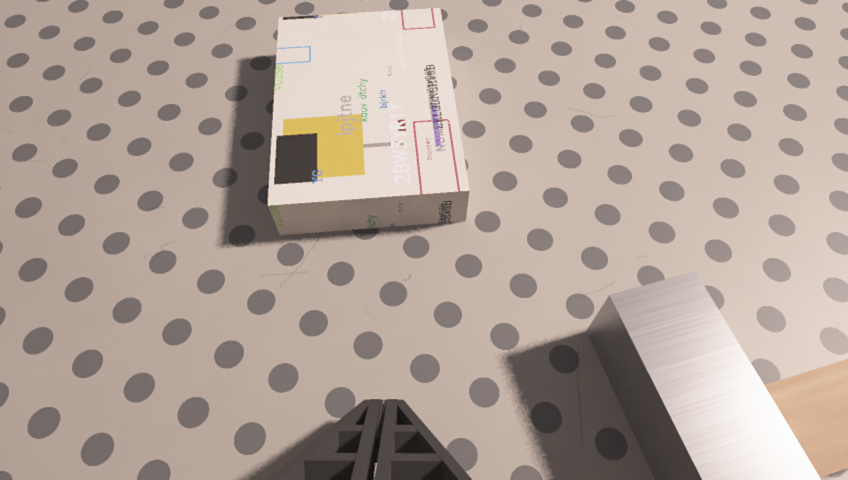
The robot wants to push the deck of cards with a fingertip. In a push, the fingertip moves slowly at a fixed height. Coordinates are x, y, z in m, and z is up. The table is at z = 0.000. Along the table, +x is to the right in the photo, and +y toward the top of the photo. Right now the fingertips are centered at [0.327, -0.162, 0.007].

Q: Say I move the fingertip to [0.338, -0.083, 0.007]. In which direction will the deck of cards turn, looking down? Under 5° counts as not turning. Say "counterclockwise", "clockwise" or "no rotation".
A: counterclockwise
